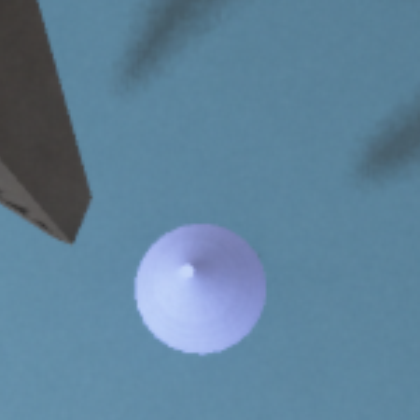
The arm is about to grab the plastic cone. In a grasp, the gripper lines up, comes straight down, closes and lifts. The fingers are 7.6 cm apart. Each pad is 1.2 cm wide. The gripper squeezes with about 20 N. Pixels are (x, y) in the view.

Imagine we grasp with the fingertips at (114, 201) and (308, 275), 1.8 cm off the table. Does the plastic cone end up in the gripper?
No
